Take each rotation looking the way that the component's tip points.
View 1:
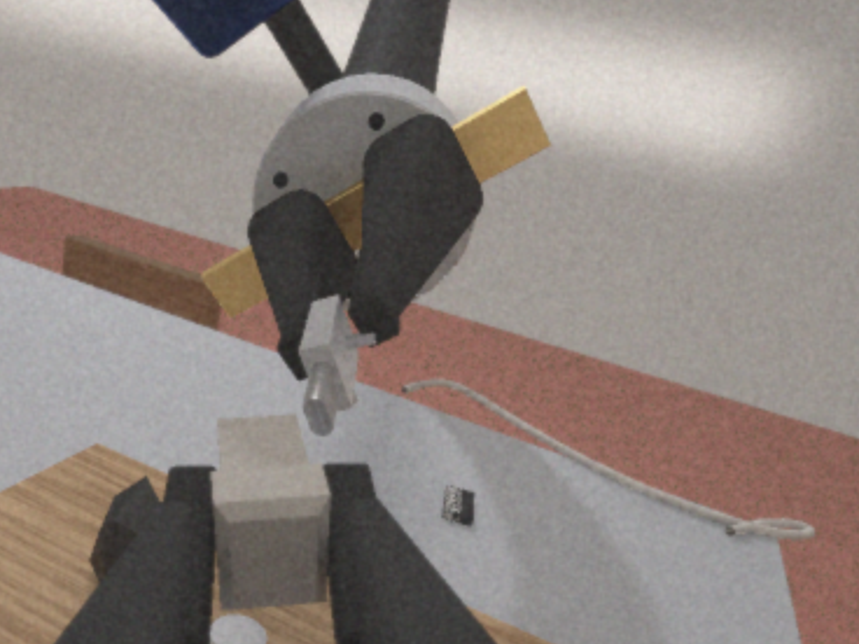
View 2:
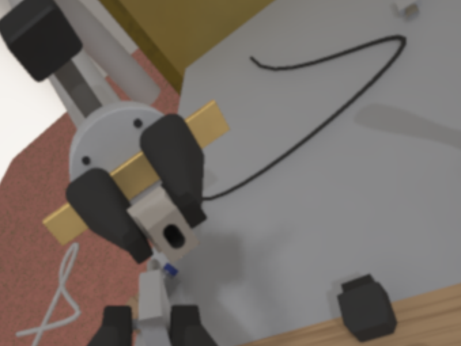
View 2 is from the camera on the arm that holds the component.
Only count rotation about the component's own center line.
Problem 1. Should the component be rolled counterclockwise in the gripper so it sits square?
No
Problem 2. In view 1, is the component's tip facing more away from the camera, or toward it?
Toward
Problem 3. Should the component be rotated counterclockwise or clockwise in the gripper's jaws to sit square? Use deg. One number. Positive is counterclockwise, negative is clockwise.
-13
